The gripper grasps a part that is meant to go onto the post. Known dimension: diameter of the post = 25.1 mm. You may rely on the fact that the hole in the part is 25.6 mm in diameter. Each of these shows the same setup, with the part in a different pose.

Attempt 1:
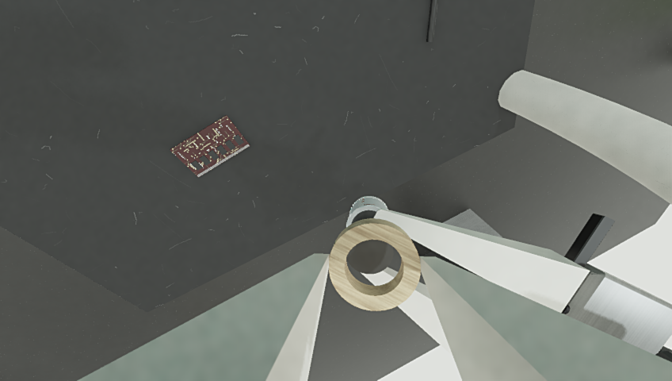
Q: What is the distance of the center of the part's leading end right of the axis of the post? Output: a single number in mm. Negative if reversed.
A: 2.1
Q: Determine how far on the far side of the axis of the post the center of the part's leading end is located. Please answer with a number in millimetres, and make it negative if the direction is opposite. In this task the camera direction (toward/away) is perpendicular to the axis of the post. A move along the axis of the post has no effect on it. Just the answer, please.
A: -1.3
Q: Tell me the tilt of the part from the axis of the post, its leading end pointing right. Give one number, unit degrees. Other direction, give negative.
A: 0
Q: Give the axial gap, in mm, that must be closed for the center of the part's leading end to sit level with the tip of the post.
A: 15.2 mm

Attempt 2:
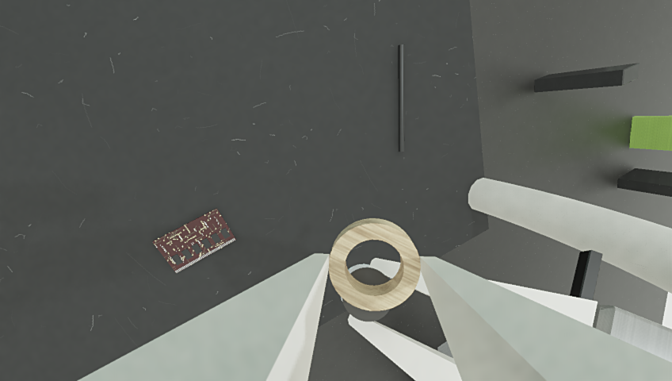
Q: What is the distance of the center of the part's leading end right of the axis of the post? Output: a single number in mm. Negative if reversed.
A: 2.6
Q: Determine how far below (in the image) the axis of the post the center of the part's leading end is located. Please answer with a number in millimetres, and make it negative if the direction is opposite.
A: -15.7
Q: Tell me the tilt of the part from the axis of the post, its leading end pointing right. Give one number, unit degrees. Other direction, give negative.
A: 2
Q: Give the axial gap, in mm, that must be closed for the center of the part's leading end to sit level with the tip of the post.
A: Can't tell exactly from nearly end-on: probably 0 to 14 mm. A side view would help.

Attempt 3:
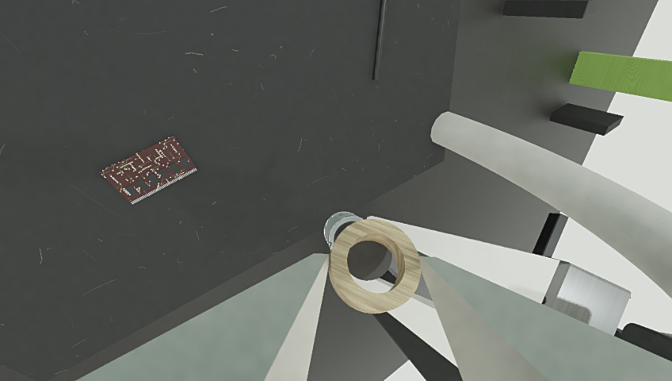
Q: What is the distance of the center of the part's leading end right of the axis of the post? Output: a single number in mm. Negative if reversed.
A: -1.4
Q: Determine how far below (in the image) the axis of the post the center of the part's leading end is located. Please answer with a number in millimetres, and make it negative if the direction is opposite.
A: 2.5
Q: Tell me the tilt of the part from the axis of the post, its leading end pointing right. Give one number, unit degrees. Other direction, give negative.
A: -2
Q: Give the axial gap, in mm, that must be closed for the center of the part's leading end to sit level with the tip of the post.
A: 12.0 mm
